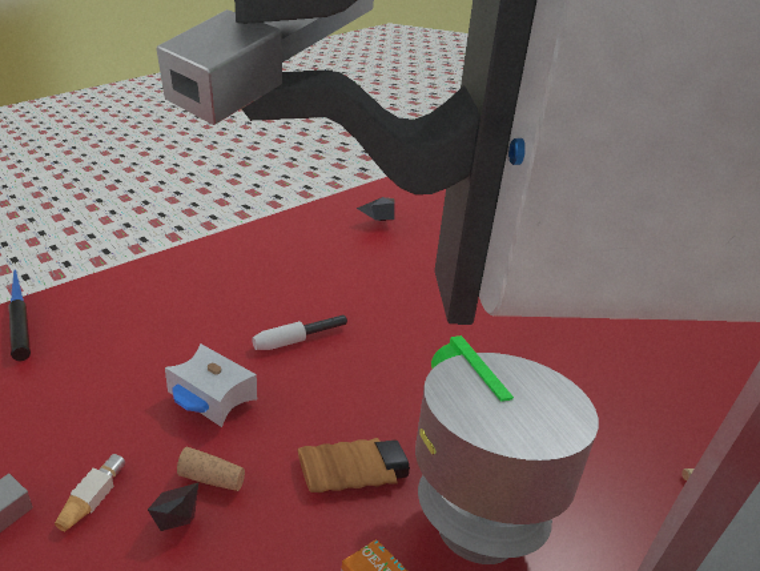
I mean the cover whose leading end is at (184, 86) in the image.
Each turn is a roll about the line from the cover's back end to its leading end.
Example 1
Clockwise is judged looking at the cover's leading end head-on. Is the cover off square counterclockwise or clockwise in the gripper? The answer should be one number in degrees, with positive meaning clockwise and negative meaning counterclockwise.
+9.1

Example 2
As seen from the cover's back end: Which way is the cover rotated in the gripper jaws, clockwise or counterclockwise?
Counterclockwise
